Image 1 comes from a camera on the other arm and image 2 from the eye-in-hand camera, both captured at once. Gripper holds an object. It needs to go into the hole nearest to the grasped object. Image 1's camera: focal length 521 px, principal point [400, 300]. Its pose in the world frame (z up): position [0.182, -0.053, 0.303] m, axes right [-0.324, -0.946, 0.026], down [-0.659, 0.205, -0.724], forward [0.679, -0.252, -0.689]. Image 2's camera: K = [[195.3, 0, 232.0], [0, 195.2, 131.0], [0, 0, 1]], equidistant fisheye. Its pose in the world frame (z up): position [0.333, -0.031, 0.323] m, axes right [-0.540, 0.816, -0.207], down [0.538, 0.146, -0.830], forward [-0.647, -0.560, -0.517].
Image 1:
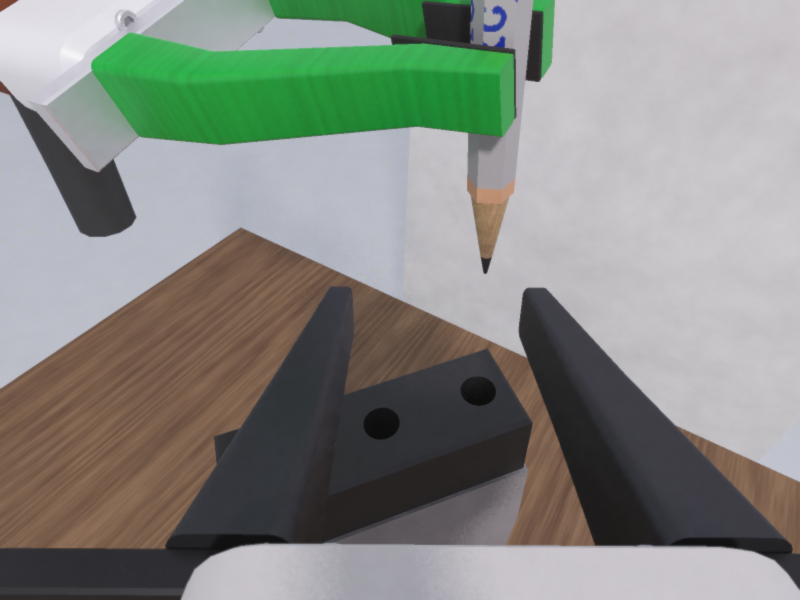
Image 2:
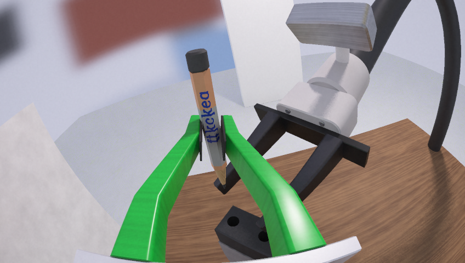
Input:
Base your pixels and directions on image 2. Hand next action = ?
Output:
It's lined up and straight, so slide it straight in.
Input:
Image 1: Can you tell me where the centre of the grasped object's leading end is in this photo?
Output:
[485, 272]
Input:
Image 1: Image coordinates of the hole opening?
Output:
[478, 390]
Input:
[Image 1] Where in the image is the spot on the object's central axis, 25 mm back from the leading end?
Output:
[490, 188]
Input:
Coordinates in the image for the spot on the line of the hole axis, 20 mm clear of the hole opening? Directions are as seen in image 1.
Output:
[480, 351]
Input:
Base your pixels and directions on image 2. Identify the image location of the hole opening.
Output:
[233, 221]
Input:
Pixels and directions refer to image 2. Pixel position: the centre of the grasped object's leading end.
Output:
[224, 188]
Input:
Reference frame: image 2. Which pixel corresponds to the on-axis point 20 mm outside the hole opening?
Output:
[230, 210]
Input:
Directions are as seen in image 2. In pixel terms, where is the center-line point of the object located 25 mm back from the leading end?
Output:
[219, 164]
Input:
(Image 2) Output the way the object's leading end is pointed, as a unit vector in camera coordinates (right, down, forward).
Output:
[0.12, 0.81, 0.57]
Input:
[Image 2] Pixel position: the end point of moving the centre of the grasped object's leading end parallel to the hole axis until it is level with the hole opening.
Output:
[233, 221]
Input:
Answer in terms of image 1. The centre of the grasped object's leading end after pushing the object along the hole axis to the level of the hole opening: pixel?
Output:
[477, 390]
